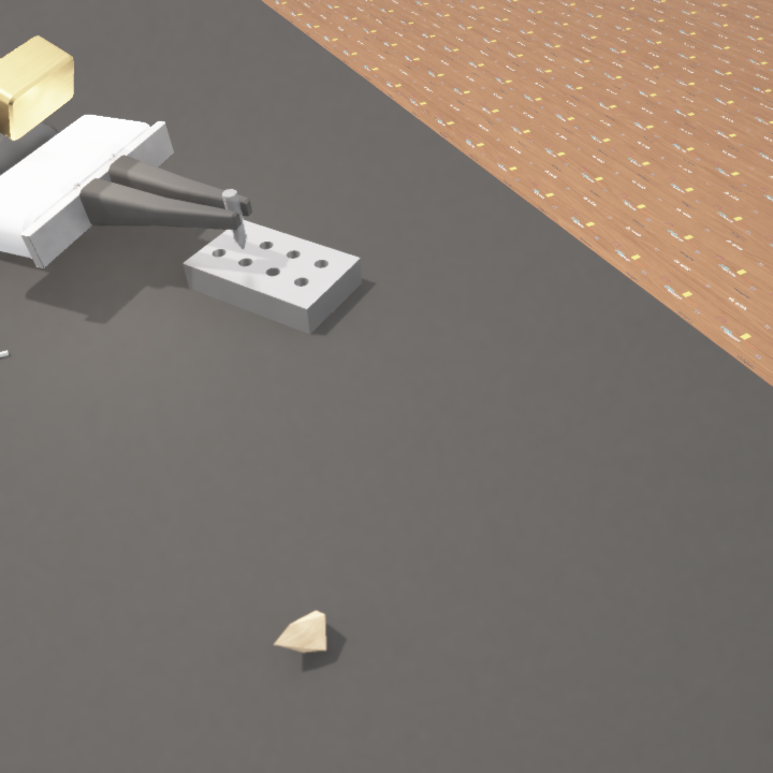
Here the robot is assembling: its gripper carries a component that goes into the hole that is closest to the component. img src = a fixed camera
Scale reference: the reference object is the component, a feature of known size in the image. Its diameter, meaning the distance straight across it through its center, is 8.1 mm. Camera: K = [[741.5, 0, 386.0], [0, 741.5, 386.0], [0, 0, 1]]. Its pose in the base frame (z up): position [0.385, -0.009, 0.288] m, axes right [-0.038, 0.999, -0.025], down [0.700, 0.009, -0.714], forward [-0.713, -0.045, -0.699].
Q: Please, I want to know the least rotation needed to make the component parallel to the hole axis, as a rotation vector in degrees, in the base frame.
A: [-2, -2, 0]

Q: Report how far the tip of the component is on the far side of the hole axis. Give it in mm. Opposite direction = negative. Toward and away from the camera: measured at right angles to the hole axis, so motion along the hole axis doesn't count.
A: -0.1

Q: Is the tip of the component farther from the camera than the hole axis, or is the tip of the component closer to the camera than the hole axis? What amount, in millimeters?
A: 0.1 mm closer

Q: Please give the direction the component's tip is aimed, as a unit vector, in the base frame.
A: [-0.03, 0.04, -1.00]

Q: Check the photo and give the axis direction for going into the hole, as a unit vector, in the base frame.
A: [0.00, 0.00, -1.00]

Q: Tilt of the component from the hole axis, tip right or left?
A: right

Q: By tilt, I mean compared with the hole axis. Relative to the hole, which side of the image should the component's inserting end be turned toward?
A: Left

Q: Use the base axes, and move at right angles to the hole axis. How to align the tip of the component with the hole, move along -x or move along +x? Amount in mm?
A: 0.0 mm

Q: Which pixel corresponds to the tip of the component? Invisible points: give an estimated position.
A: [243, 249]

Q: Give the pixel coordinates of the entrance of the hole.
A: [245, 262]

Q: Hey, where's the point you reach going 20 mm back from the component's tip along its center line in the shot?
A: [236, 220]

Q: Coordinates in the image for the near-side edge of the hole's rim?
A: [246, 266]

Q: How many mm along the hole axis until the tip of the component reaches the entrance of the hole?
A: 9.2 mm

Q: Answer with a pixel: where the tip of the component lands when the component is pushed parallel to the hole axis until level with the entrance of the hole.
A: [245, 262]

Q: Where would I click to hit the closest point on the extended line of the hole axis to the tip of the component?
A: [243, 249]
